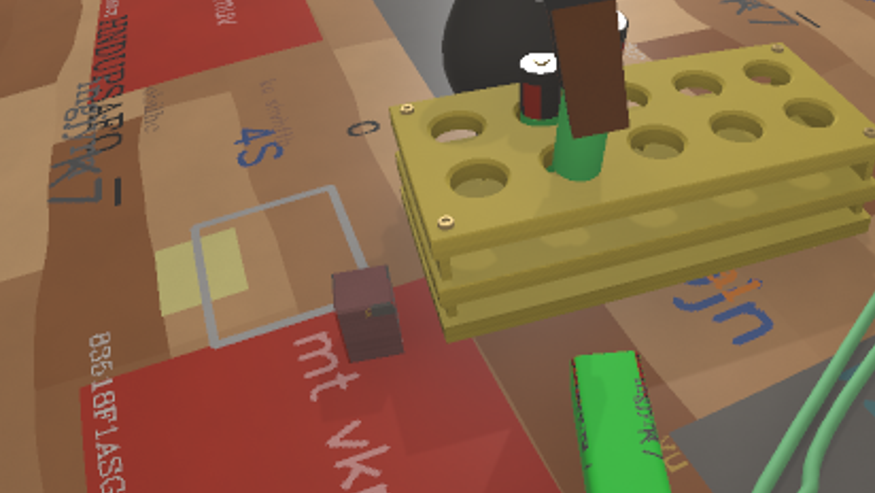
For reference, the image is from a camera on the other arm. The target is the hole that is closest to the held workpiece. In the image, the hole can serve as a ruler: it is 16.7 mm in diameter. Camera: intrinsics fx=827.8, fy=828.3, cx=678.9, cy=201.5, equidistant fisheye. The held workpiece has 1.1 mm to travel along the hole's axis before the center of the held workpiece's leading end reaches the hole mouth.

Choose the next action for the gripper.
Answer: Tilt the held workpiece's top 6° to the left and 6° further from the camera, pivoting on its bottom. Shift the held workpiece 1.9 mm to the left and 5.2 mm further from the camera. Then slide it straight in.

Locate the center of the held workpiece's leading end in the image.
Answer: [576, 165]

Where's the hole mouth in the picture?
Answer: [570, 158]

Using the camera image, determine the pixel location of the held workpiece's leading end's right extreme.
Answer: [601, 167]

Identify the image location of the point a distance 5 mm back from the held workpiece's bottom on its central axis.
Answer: [578, 152]

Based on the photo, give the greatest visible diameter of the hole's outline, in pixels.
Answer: 56 px

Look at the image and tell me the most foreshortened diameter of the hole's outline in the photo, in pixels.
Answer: 33 px

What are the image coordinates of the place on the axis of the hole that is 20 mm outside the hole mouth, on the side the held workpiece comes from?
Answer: [570, 100]

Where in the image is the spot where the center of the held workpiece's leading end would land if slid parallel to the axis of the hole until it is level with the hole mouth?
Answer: [576, 168]
